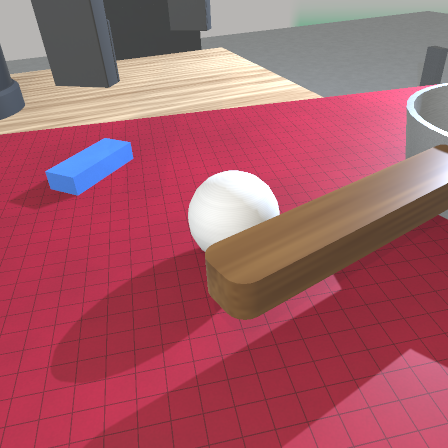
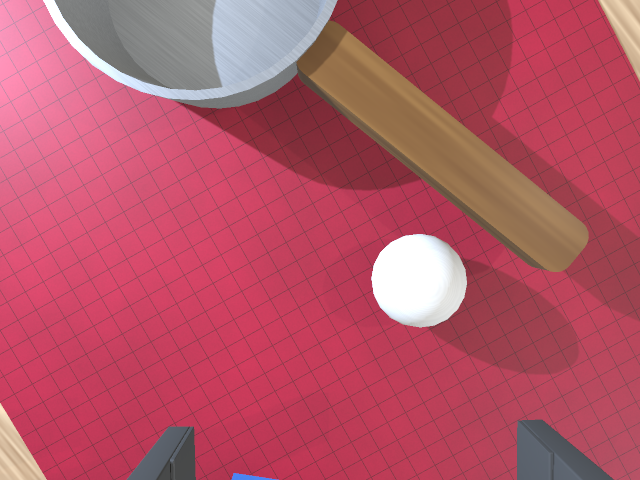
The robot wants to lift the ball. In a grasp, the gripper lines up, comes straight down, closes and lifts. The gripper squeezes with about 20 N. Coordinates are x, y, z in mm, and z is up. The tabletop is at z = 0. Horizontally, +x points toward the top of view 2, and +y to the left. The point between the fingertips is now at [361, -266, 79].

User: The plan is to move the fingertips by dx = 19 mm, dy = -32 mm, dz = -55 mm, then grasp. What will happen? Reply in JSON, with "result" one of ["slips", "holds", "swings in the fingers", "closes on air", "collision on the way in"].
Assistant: {"result": "slips"}

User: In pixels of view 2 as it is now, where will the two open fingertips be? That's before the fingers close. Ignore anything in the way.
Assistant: [307, 343] and [536, 339]
